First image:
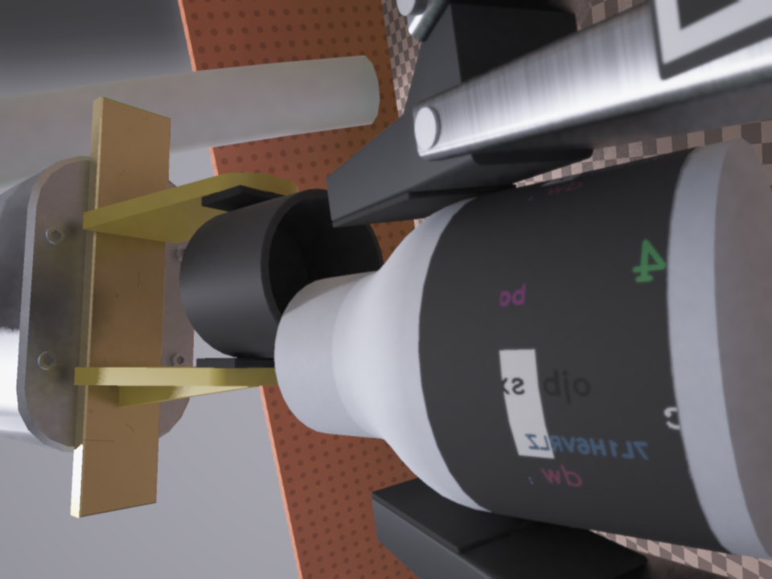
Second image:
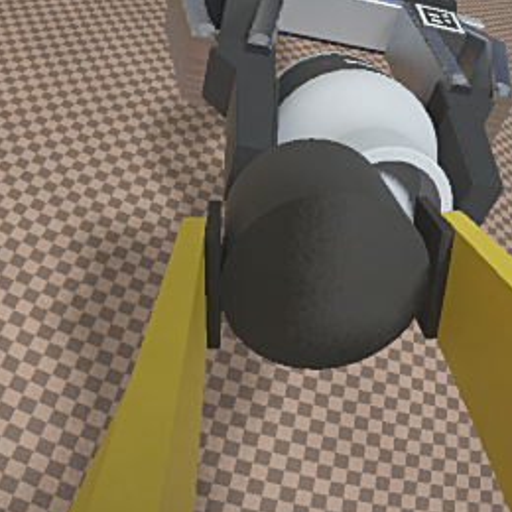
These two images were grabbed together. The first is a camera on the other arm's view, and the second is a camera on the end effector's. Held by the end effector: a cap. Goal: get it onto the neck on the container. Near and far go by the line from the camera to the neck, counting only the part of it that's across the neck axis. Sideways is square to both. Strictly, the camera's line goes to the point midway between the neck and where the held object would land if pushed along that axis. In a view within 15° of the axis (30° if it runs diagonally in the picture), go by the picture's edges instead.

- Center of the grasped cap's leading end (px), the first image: (330, 272)
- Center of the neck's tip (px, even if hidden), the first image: (333, 354)
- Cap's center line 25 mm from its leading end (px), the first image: (253, 283)
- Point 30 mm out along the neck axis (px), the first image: (242, 357)
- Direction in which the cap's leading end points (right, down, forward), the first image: [0.75, -0.08, -0.66]
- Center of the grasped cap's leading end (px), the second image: (308, 217)
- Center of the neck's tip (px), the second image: (385, 216)
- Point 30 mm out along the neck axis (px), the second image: (430, 291)
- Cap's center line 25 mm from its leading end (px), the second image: (324, 280)
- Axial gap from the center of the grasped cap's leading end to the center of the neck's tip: 0 mm
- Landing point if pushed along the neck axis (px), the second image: (307, 216)
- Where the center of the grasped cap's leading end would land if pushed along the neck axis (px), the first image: (331, 272)
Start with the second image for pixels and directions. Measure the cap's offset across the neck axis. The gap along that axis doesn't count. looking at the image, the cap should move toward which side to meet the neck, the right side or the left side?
the right side
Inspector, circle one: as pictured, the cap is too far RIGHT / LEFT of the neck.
Left
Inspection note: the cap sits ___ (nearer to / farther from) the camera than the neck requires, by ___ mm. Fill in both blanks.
Nearer to, 7 mm
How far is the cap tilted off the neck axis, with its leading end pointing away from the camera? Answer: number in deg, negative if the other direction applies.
0
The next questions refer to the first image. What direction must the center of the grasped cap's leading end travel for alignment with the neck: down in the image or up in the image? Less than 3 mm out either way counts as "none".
Down
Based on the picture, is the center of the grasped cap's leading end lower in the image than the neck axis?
No
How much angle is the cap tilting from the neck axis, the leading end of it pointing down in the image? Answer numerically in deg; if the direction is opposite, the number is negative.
+1
